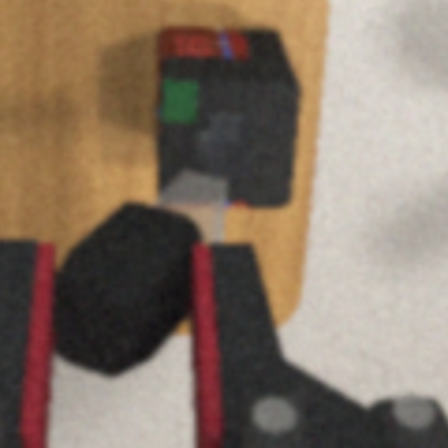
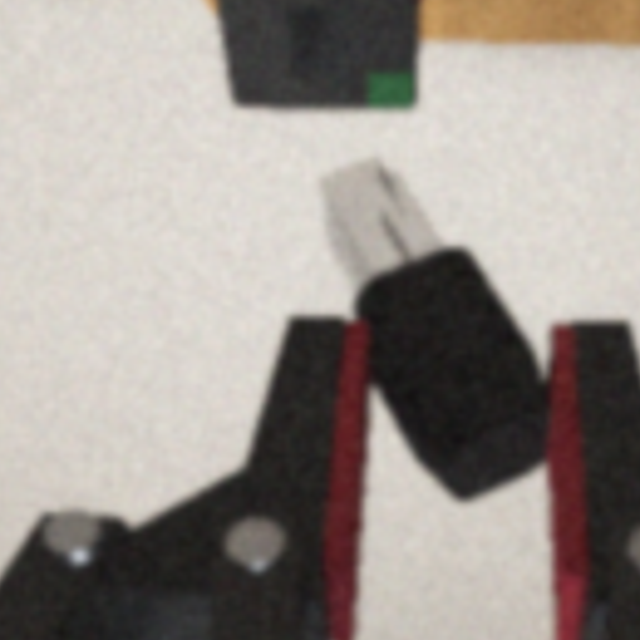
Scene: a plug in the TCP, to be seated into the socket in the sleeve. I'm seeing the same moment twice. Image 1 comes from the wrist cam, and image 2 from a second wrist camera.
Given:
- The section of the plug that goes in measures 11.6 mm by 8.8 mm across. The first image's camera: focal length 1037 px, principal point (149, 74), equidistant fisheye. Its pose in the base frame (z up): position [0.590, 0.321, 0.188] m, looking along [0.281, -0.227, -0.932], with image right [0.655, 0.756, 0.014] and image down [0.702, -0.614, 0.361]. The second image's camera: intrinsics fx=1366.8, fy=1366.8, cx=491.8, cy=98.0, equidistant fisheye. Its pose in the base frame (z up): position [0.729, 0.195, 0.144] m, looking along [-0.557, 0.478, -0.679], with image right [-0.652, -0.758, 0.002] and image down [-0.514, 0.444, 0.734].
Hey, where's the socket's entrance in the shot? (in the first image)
(228, 146)
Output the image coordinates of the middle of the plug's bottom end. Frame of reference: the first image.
(205, 209)
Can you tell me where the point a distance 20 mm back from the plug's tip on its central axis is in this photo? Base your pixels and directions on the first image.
(142, 273)
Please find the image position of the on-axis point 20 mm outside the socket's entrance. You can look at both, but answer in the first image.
(239, 202)
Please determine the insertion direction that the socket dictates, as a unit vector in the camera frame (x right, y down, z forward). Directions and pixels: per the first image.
[-0.01, -0.36, 0.93]
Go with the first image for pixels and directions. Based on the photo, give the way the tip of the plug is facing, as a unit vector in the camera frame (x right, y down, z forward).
[0.45, -0.31, 0.83]
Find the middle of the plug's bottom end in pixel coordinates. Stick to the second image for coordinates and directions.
(350, 199)
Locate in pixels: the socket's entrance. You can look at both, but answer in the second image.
(317, 44)
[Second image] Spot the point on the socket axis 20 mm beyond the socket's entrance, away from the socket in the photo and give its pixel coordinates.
(302, 175)
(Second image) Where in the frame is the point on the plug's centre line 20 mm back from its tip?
(433, 340)
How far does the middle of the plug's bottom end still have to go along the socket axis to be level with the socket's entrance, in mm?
23.0 mm
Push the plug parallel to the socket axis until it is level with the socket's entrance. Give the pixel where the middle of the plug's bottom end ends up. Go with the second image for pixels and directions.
(363, 47)
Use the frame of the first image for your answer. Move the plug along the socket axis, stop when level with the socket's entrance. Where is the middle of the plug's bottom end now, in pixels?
(196, 144)
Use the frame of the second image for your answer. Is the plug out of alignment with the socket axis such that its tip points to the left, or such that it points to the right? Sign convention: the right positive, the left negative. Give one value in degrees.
-28
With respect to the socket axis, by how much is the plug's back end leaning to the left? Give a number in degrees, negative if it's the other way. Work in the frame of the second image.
-28
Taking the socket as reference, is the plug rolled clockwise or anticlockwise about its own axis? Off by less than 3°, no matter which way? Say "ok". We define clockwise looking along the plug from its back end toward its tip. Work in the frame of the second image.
ok
